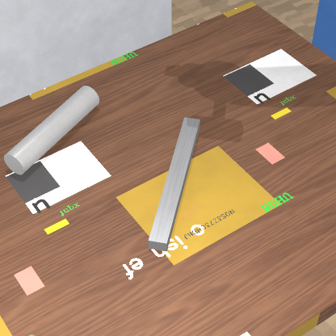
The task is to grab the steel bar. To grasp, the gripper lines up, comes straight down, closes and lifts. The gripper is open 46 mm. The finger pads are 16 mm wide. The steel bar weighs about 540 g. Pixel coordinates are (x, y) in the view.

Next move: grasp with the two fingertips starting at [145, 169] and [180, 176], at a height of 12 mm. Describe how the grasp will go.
A finger hits the steel bar on the way in.
